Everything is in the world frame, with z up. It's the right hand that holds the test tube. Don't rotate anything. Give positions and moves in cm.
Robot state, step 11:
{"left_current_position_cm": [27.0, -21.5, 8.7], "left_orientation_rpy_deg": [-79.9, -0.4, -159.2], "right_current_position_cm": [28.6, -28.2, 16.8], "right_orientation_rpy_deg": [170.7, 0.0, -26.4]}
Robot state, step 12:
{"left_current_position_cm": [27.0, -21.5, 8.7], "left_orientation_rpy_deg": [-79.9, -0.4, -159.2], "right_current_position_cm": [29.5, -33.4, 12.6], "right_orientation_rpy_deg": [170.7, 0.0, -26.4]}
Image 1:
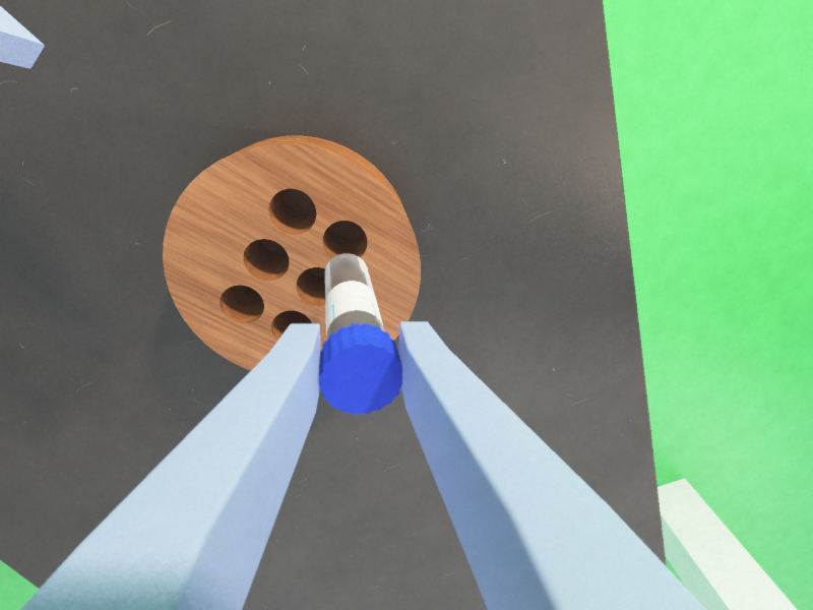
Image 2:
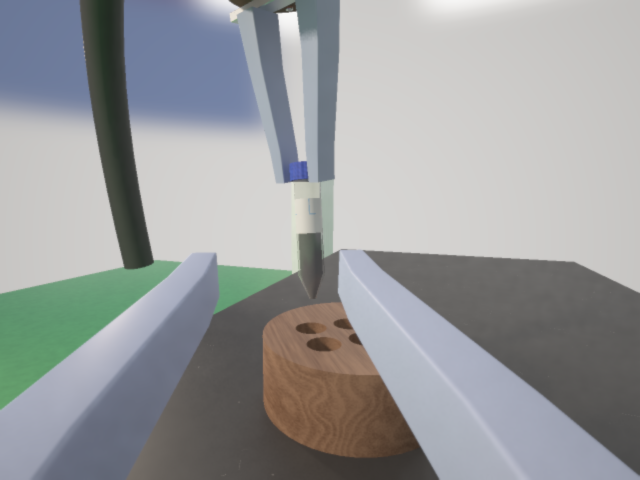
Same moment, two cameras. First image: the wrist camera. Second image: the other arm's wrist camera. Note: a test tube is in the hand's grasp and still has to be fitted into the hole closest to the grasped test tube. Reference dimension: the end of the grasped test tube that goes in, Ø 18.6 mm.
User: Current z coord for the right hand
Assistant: 12.6

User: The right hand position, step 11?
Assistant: [28.6, -28.2, 16.8]
